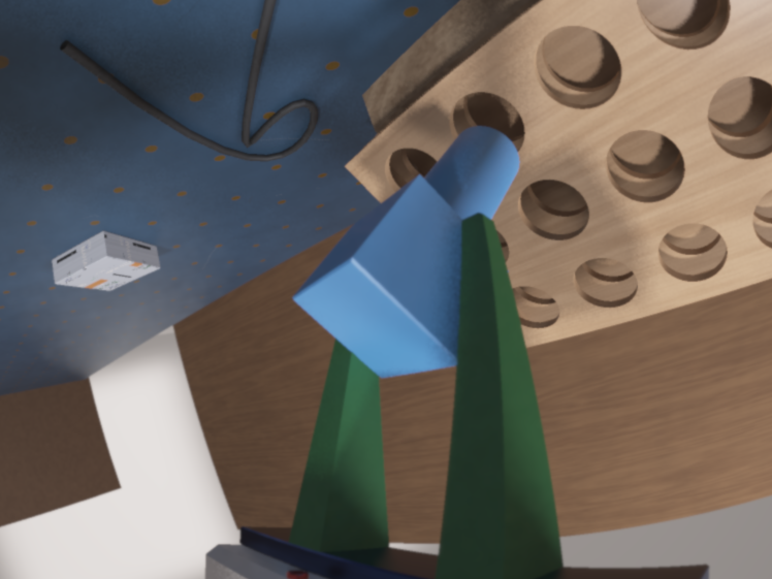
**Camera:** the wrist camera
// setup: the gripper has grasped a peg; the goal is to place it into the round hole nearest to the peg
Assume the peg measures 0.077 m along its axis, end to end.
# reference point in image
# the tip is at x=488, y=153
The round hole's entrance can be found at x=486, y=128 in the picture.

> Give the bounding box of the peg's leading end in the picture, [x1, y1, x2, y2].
[461, 128, 515, 177]

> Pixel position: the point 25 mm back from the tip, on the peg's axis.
x=459, y=196

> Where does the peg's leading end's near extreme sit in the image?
x=500, y=134

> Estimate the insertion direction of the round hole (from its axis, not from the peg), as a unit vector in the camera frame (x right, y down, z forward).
[0.44, -0.69, 0.57]

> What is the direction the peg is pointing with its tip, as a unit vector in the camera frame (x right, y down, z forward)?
[0.49, -0.70, 0.52]

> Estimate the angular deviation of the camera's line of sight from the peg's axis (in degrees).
37

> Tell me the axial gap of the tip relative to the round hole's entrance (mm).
9

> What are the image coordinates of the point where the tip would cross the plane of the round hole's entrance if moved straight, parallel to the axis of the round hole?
x=494, y=142

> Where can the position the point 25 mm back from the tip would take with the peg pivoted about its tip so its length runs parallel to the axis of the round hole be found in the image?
x=464, y=194

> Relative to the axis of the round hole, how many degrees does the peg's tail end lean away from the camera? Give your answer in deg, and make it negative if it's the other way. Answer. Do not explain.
+4

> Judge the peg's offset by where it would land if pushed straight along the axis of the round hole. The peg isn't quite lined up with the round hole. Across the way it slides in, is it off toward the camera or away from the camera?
away

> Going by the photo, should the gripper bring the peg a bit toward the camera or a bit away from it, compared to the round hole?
A bit toward the camera, 3 mm.

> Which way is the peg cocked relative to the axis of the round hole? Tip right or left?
Right

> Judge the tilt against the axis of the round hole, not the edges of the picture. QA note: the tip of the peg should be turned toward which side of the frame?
Left

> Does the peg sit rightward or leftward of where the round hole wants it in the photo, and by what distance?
Rightward, 5 mm

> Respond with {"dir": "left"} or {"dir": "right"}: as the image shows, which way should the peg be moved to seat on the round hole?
{"dir": "left"}
